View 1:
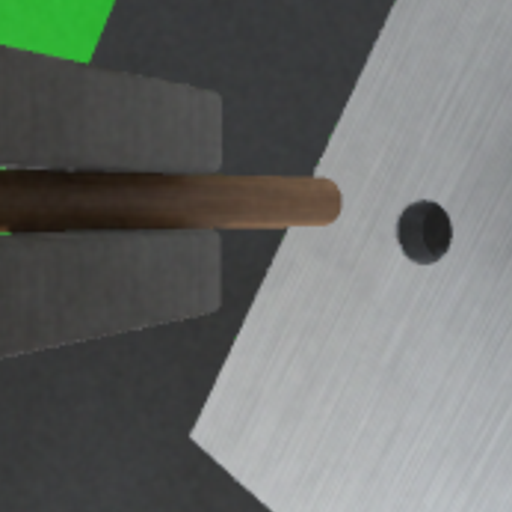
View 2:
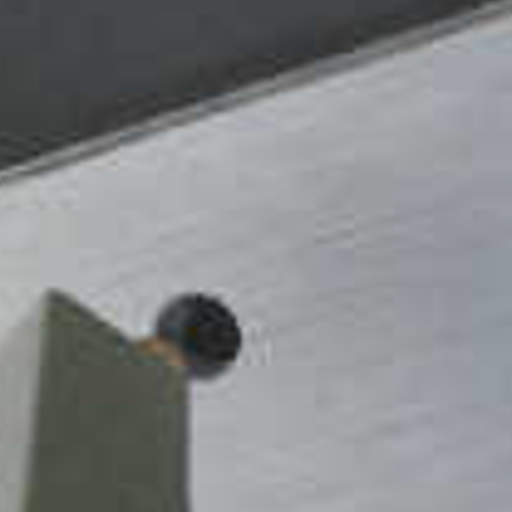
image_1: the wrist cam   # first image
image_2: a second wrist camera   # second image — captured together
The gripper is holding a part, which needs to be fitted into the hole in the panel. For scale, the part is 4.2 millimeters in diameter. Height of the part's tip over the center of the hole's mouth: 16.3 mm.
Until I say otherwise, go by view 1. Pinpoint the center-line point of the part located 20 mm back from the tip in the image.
[174, 201]

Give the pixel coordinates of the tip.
[325, 201]

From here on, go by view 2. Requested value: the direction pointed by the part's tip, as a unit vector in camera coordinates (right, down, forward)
[0.29, -0.26, 0.92]

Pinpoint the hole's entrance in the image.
[197, 337]

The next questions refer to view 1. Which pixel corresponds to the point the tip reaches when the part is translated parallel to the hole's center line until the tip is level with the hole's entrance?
[422, 202]

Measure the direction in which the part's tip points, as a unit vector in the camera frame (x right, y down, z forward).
[0.61, 0.04, 0.79]

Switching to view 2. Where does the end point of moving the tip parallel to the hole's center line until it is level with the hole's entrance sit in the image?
[221, 307]

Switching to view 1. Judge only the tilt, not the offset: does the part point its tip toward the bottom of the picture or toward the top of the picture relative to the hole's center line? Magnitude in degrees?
0°

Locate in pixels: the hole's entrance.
[423, 231]

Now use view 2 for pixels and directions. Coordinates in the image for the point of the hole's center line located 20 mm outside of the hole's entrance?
[109, 416]

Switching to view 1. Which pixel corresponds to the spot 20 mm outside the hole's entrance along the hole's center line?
[301, 235]

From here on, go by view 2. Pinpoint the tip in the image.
[153, 367]
